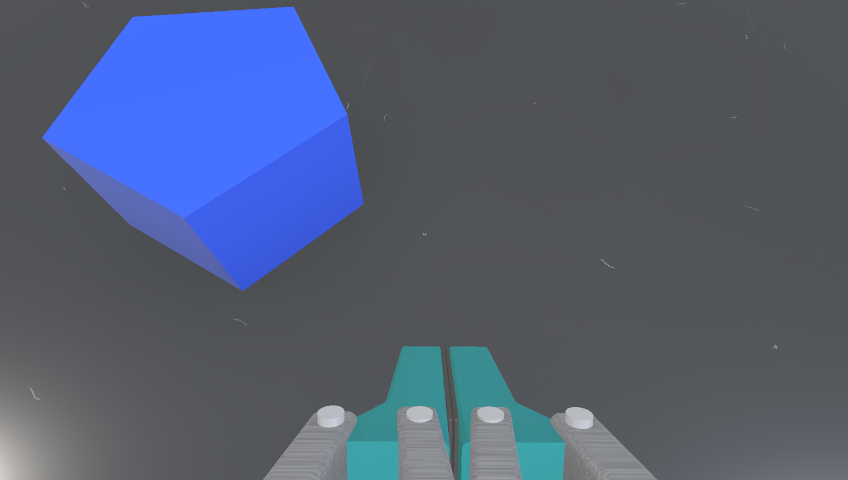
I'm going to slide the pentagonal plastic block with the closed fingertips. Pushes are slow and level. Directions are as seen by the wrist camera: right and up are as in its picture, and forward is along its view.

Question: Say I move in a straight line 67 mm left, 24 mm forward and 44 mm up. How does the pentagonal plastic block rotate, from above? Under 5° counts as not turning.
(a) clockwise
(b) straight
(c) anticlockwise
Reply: a

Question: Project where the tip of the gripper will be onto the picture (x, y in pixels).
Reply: (215, 209)

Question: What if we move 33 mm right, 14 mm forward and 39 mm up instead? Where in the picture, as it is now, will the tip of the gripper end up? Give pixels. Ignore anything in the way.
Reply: (561, 226)

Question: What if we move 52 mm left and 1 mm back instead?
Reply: (233, 380)
